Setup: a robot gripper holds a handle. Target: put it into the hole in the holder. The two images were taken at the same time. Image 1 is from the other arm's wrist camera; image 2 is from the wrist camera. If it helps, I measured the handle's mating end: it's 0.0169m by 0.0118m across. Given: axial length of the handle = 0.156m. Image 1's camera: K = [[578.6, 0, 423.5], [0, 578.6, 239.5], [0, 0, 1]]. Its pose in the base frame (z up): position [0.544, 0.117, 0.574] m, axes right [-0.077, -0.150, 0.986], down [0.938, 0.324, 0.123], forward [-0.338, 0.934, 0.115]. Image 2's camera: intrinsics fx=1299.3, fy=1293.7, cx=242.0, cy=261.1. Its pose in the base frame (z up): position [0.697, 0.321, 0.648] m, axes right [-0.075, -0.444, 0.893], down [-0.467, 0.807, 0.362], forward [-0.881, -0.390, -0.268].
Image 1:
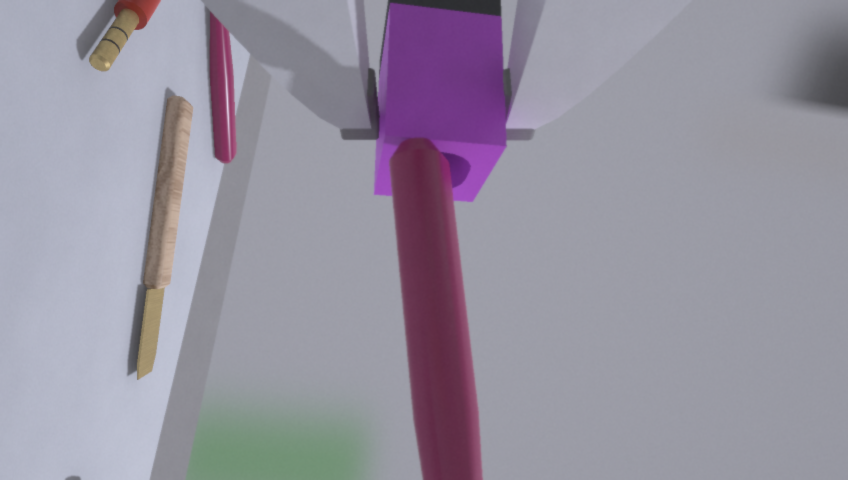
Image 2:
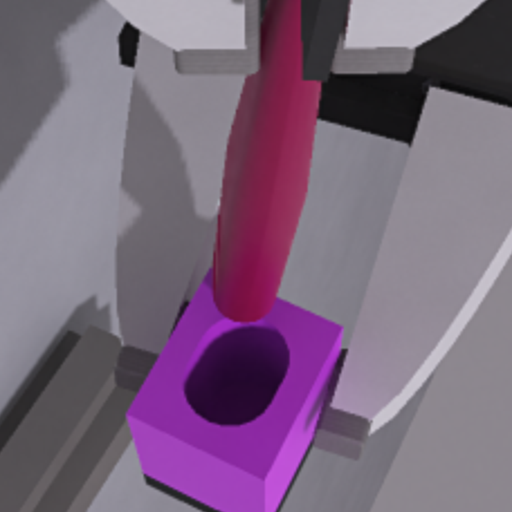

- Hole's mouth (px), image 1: (434, 172)
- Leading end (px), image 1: (417, 146)
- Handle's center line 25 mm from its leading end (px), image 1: (429, 255)
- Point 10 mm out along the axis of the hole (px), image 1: (433, 209)
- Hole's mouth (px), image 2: (236, 369)
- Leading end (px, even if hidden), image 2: (242, 285)
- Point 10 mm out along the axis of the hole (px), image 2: (235, 348)
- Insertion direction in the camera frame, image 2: [0.02, 0.44, 0.90]
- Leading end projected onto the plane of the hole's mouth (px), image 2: (243, 288)
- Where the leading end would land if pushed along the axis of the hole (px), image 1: (418, 141)

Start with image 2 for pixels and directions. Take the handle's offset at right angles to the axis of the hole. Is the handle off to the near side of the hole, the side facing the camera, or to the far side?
far

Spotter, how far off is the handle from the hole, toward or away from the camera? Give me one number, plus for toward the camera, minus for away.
-16.3 mm

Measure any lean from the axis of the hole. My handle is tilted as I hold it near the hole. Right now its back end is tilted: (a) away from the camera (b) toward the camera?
b

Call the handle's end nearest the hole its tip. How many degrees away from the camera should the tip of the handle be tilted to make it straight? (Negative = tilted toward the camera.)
-8°

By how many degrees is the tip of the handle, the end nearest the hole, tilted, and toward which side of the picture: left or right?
4° to the left

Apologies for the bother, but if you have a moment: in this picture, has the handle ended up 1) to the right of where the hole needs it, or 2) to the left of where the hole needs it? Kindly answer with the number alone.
1

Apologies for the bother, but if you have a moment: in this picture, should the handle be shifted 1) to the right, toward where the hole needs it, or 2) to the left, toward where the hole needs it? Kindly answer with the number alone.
2

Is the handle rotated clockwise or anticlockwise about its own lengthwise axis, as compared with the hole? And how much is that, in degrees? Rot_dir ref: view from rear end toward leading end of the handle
Anticlockwise, 27°

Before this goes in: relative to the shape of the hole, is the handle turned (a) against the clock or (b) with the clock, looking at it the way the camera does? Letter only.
a

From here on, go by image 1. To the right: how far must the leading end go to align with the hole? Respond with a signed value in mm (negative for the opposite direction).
3.9

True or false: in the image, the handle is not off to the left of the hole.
False
